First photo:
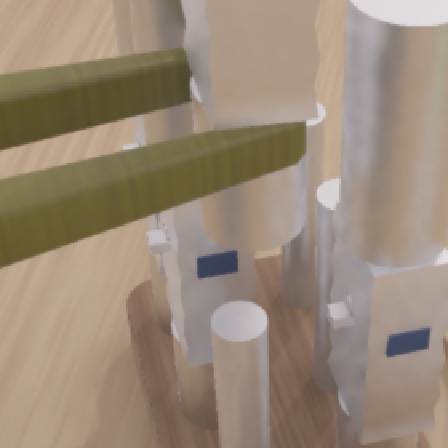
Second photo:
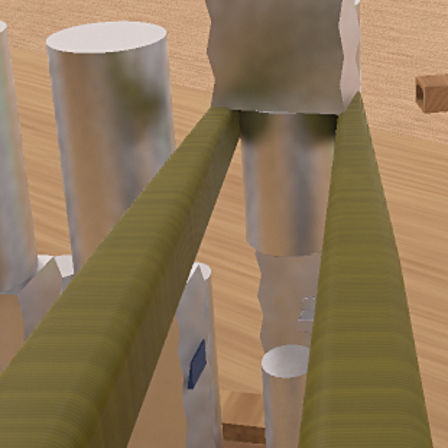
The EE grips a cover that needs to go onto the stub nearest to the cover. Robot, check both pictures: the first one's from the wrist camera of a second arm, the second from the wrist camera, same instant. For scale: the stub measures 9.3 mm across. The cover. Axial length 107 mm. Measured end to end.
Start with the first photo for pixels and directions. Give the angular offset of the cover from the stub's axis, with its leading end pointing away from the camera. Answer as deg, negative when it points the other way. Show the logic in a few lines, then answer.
If it were straight, the cover would be seen about 49° from end-on
It's seen about 49° from end-on
Its upper end leans 49 - 49 = 0°
Answer: 0

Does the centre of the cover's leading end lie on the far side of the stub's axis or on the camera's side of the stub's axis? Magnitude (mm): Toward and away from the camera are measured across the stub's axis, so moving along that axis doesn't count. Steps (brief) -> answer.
The first photo: leading end at (253, 218), stub at (239, 321)
The second photo: leading end at (294, 234), stub at (289, 360)
Let g be the gap along the axis, d the offset away from the first photo's camera, and s the offset to the right in the first photo
s ≈ 2.8 mm
In the first photo it looks 15.2 mm out along the axis: 0.7 g + 0.72 d - 0.01 s = 15.2
In the second photo it looks 1.7 mm across the axis (right is positive): -0.89 d + 0.45 s = 1.7
Solving: g = 22.3 mm, d = -0.5 mm
Answer: 0.5 mm to the camera's side

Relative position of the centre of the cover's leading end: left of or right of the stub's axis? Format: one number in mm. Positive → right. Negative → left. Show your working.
Leading end at (253, 218), stub at (239, 321)
Gap along the axis ≈ 22.4 mm
Pushed straight on, it lands at (256, 322)
Its miss has a component of 17.2 px right
Scale that way ≈ 6.15 px/mm
Offset = 17.2 / 6.15 = 2.8 mm
Answer: 2.8
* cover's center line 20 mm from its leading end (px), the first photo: (249, 107)
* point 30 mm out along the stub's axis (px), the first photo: (232, 176)
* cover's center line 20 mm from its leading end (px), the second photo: (289, 120)
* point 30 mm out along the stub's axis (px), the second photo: (282, 199)
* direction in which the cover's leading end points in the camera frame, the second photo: [0.00, 0.95, 0.31]
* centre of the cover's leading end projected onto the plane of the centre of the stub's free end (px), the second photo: (298, 351)
